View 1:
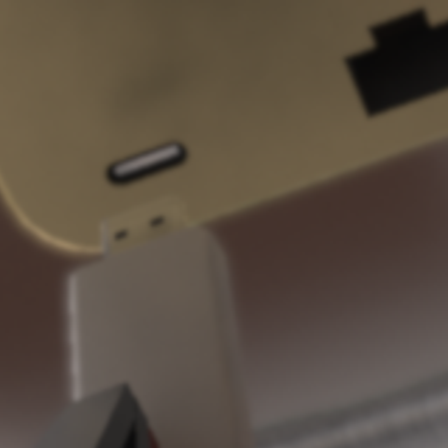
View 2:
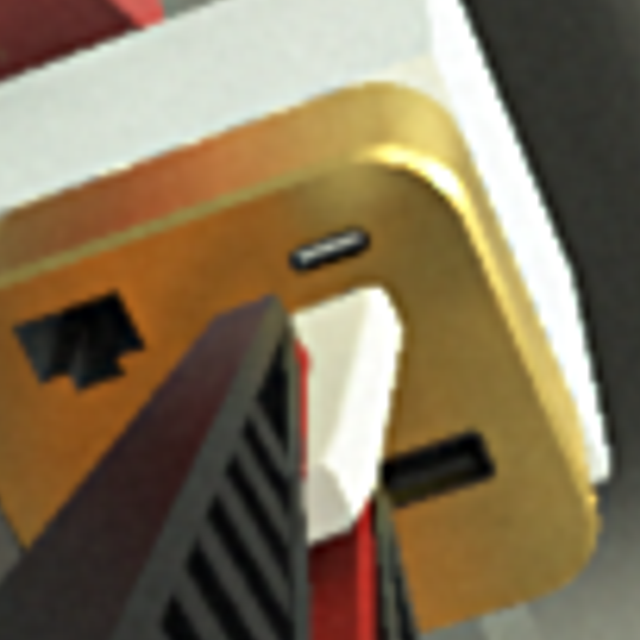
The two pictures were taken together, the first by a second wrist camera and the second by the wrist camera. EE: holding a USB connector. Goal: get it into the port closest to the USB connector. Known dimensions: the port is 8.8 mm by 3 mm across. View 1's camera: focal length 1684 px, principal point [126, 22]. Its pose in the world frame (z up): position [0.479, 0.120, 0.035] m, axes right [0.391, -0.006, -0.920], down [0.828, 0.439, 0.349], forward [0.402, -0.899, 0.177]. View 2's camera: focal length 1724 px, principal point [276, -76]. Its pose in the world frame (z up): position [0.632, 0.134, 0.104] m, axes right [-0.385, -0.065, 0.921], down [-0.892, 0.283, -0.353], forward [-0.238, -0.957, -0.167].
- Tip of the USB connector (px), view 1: [142, 212]
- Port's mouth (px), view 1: [146, 164]
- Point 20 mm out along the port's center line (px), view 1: [147, 279]
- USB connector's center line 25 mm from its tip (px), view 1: [162, 420]
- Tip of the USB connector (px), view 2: [330, 311]
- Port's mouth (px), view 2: [329, 250]
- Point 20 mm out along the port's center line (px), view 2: [321, 352]
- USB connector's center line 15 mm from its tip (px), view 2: [313, 366]
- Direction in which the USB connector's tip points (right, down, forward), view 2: [0.13, -0.10, 0.99]
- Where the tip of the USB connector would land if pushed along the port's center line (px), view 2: [333, 260]
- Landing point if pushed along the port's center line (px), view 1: [141, 155]
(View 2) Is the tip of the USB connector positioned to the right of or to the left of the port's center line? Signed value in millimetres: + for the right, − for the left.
0.5
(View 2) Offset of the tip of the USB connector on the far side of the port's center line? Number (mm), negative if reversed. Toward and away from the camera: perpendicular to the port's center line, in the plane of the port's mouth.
1.0
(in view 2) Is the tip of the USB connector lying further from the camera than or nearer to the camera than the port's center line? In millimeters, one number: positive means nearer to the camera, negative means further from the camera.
-1.0
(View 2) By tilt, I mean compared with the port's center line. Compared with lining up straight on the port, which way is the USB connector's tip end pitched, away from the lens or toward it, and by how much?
Away from the lens, 10.5°
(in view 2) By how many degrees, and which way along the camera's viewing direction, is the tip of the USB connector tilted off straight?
10.5° away from the camera
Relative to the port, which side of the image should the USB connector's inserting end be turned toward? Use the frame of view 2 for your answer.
Left
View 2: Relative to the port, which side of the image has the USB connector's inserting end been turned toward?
Right
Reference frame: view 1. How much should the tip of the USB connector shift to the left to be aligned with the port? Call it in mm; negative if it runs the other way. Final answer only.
-0.5
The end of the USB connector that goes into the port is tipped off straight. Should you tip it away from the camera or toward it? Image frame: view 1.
away
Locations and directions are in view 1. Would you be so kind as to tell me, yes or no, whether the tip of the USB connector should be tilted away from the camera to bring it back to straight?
Yes
